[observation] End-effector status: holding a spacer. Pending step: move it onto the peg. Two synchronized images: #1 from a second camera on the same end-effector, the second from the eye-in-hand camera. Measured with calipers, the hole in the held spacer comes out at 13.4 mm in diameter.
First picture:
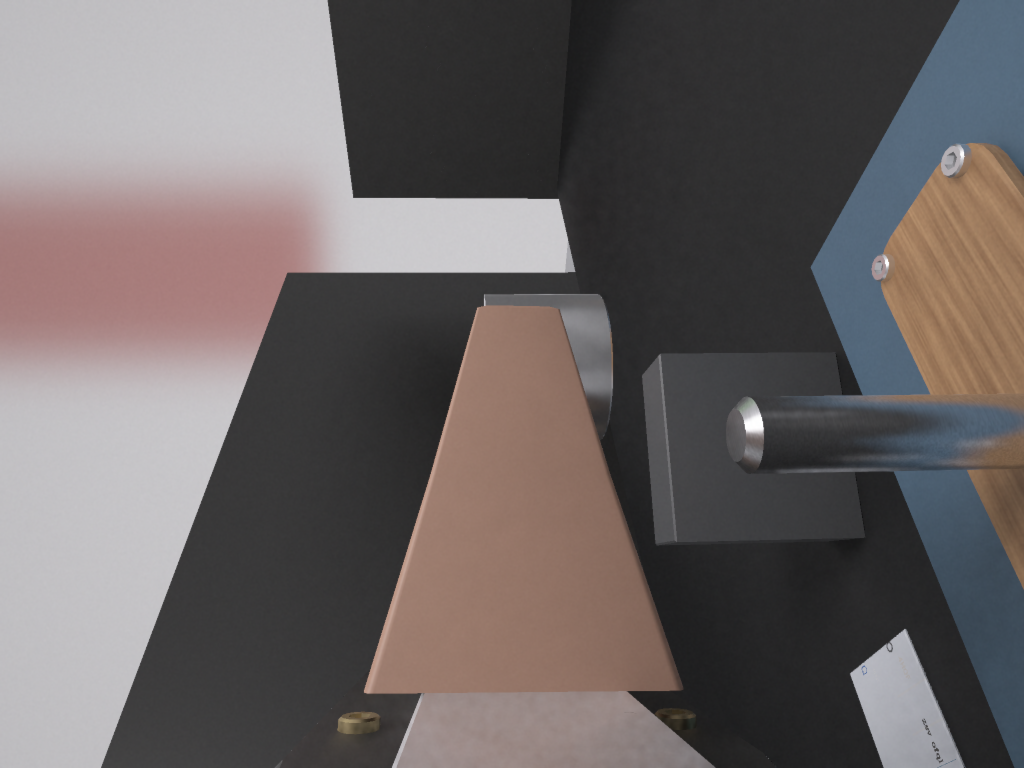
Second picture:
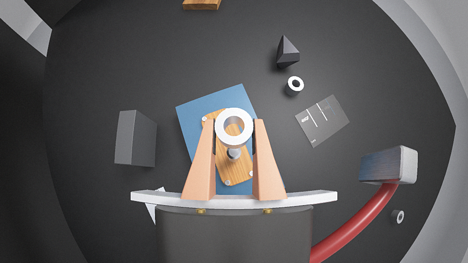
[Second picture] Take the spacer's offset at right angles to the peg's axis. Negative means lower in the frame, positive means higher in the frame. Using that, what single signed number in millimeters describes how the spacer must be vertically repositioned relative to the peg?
-12 mm
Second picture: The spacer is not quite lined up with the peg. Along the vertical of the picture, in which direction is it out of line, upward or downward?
Upward
